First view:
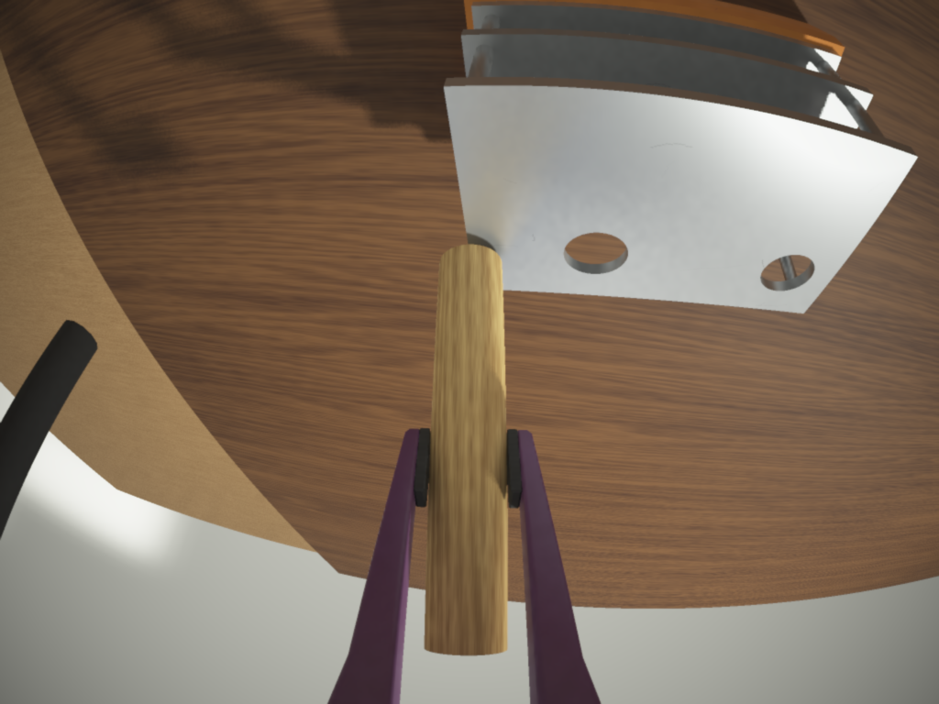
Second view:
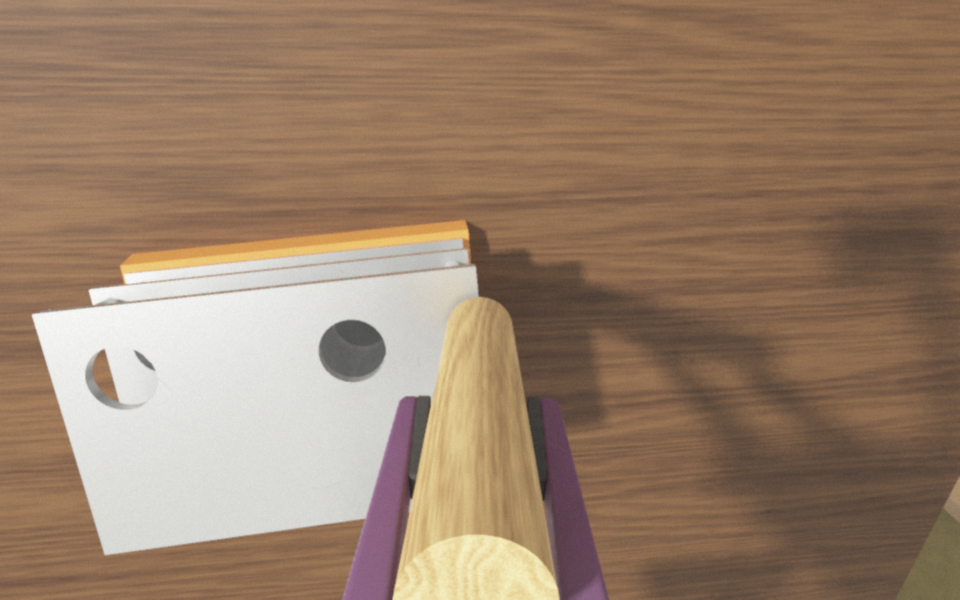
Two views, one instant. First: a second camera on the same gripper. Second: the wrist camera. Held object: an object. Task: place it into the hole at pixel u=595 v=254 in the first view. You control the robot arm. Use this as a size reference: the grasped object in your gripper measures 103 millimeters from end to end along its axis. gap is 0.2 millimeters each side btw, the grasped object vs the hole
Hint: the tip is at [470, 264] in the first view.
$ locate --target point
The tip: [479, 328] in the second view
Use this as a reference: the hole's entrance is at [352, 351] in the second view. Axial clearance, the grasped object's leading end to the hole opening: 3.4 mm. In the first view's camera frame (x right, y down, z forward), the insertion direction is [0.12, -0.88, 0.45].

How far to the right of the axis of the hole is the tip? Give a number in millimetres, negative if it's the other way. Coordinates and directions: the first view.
-36
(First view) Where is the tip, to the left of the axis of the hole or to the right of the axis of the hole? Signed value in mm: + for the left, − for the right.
36
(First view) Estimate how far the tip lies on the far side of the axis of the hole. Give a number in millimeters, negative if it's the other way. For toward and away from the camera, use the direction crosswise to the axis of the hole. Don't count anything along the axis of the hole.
4
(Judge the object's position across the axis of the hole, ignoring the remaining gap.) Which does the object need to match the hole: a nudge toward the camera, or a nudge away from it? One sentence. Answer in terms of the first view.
It needs a nudge toward the camera.
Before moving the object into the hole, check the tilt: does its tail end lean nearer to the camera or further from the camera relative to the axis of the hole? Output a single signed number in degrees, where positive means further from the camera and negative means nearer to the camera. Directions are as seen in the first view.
1
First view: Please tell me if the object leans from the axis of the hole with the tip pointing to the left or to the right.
left
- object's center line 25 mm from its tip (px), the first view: [469, 338]
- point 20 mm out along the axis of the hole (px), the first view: [598, 312]
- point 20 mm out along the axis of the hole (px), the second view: [343, 378]
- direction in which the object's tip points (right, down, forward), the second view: [0.00, -0.25, 0.97]
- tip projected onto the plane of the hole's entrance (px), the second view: [478, 325]
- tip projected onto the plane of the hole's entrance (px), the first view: [472, 255]
